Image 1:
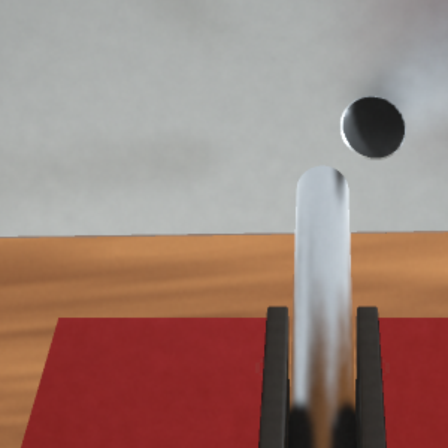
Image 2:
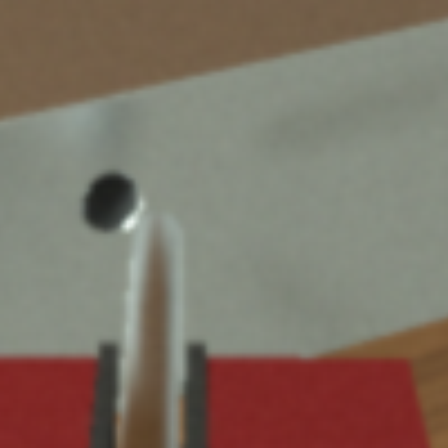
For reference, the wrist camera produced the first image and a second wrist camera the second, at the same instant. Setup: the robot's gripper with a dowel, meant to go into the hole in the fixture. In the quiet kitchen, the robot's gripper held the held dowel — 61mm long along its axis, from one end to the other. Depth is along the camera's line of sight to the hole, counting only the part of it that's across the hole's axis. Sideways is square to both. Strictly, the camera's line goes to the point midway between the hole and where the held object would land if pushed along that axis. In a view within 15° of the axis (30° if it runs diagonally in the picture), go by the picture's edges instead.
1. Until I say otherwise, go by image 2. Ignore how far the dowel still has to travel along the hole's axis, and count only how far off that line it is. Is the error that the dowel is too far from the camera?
No

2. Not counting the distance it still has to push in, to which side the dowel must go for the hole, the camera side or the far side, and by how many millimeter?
To the far side, 0.9 mm.

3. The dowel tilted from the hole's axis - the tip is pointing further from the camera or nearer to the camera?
Further

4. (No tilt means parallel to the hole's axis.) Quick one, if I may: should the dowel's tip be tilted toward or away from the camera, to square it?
Toward

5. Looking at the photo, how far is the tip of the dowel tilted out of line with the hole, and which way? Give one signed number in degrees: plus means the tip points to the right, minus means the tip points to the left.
13°

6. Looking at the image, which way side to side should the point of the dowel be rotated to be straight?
Left

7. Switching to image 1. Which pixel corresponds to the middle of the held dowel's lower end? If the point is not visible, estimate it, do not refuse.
(322, 187)

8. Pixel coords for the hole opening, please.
(373, 128)

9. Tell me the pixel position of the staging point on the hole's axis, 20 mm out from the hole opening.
(313, 221)

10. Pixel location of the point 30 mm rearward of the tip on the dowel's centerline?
(322, 366)

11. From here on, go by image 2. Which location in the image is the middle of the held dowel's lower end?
(157, 232)

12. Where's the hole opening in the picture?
(111, 203)

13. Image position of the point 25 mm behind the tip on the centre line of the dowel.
(149, 425)

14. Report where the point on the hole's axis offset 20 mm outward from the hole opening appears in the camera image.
(162, 331)

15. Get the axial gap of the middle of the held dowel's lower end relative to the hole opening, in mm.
9.1 mm

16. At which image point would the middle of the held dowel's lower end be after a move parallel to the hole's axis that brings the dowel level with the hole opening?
(134, 180)

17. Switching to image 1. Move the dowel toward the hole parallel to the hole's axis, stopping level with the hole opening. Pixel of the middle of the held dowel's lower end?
(349, 147)
